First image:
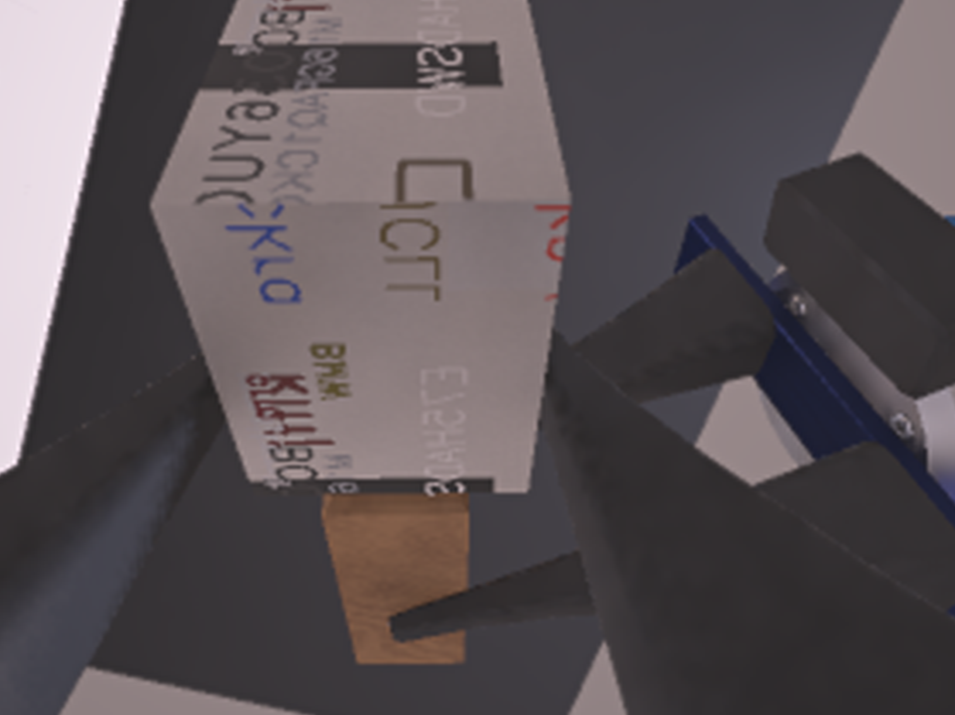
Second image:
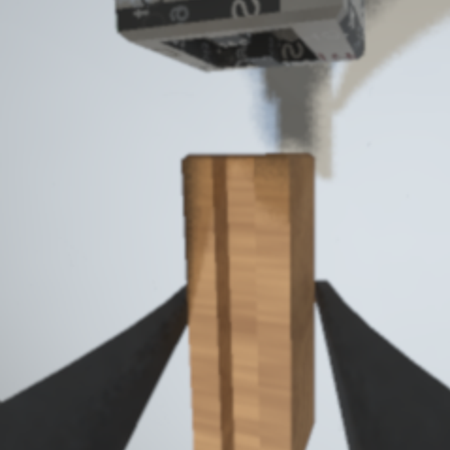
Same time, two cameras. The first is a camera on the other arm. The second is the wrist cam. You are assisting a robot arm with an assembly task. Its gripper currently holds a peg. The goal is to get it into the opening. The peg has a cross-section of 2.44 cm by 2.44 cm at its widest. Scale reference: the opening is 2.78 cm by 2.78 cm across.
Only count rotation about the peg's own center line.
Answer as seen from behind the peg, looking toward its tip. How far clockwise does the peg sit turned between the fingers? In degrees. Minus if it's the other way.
-16.9
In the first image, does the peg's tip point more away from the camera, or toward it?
toward
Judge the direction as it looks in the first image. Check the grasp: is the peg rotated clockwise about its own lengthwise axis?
yes
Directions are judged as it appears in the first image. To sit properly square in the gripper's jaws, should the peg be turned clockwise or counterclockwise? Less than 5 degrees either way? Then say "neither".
counterclockwise
